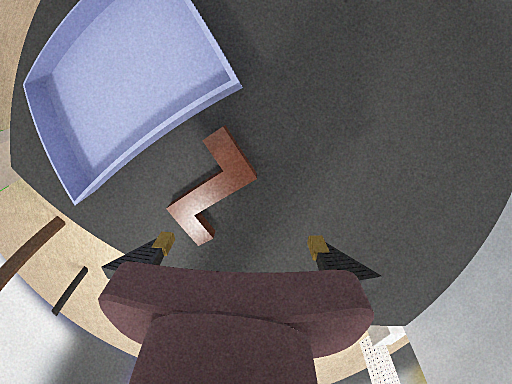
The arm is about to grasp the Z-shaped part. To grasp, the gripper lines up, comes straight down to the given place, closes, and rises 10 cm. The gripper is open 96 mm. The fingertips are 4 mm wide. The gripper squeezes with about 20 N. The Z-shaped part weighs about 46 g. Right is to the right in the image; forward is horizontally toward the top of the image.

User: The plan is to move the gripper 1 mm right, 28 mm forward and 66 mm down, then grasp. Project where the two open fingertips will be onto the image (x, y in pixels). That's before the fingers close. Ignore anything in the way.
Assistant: [194, 171] and [295, 172]

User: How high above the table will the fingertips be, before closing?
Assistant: 6 mm

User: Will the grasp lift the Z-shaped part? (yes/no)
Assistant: yes
